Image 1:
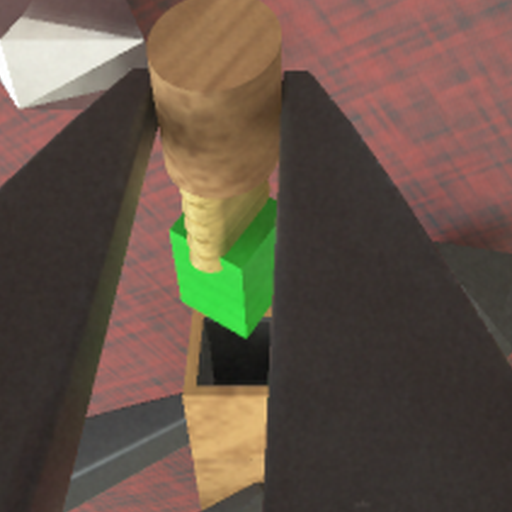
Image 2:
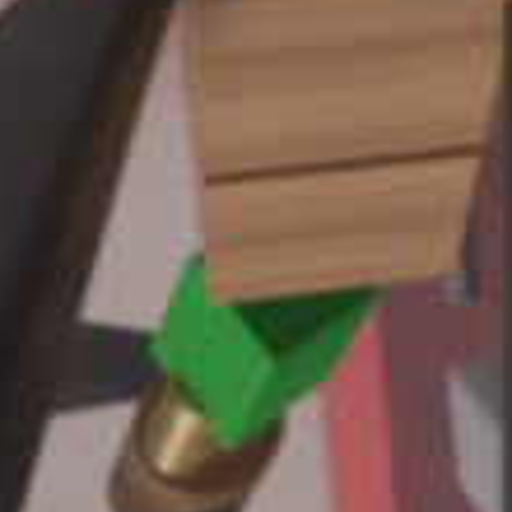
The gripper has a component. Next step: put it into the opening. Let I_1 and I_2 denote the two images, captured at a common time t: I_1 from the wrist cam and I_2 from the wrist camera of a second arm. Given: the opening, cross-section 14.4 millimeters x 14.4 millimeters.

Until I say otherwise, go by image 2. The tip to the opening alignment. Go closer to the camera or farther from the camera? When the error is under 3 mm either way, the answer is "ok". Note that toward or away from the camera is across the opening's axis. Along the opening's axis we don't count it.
ok

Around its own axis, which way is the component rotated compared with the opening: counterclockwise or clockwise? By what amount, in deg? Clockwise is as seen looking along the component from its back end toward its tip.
31 degrees clockwise

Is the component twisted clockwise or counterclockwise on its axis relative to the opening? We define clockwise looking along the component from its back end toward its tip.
clockwise

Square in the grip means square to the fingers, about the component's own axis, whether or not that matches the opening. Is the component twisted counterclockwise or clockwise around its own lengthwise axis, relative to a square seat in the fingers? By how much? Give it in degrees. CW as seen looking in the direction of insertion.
31 degrees clockwise

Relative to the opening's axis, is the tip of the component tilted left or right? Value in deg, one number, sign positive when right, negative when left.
11

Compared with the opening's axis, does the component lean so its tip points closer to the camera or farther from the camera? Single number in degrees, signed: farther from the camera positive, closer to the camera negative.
0

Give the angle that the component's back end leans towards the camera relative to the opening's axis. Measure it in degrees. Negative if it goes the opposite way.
0
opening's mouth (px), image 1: x=242, y=350
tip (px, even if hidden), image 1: x=236, y=292
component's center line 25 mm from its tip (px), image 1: x=228, y=206
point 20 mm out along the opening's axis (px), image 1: x=235, y=276
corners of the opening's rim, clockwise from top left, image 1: x=206, y=319, x=282, y=319, x=280, y=382, x=199, y=383
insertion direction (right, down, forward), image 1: [0.01, 0.75, 0.67]
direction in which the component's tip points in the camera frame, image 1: [-0.01, 0.61, 0.79]
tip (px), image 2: x=285, y=274
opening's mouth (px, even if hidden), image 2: x=315, y=179
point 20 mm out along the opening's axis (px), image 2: x=307, y=281
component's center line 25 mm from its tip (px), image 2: x=234, y=376
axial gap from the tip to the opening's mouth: 18 mm
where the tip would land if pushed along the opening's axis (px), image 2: x=290, y=181
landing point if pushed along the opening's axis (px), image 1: x=242, y=359
